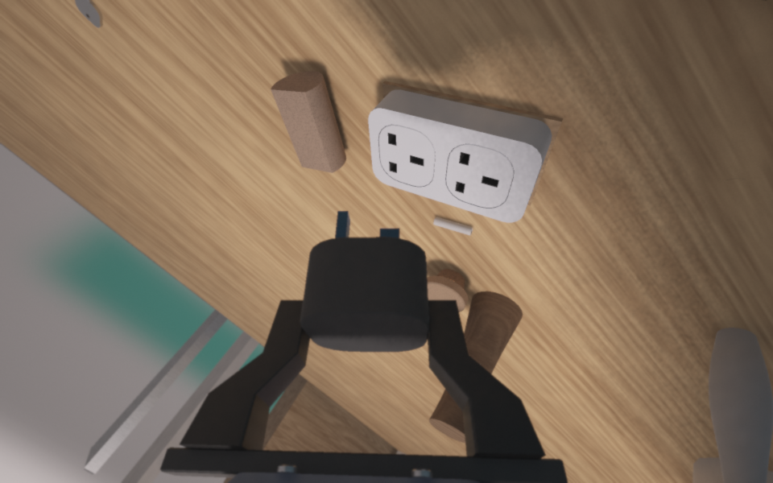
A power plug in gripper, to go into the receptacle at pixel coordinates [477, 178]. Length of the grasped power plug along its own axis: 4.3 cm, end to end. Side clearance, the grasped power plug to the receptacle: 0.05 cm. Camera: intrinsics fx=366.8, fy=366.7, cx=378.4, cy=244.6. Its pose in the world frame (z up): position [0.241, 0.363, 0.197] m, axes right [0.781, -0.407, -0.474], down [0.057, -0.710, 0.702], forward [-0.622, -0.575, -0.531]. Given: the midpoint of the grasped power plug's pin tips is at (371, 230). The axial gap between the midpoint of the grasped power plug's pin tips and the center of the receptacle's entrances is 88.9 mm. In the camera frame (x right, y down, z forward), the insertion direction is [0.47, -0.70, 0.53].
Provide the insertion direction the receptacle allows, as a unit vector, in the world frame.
[0.00, 0.00, -1.00]
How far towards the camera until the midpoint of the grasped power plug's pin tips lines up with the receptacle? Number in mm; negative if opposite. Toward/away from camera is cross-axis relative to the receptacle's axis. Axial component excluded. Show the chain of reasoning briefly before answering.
Tip at (371, 230), receptacle at (477, 178)
Gap along the axis ≈ 88.9 mm
Pushed straight in, it lands at (452, 117)
Its miss has a component of 39.6 px nearer to the camera
Scale that way ≈ 1.47 px/mm
Offset = 39.6 / 1.47 = 26.9 mm
So: -26.9
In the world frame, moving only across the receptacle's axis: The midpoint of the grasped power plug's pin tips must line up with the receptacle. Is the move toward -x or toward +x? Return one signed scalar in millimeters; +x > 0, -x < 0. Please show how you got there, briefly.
Move to the right ≈ 30.1 mm, along [0.73, -0.68, 0.00]
Move further from the camera ≈ 27.0 mm, along [-0.68, -0.73, 0.00]
x: 30.1 × 0.73 + 27.0 × -0.68 = 3.6 mm
So: +3.6
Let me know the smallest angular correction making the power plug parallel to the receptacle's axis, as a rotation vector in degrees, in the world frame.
[-18, -21, 0]
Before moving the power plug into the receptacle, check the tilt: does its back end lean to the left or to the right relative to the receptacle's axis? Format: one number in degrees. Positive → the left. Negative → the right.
-27
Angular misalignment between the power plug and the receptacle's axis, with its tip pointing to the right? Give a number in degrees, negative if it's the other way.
-27
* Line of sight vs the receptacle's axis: 42 deg
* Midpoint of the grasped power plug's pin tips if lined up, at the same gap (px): (413, 294)
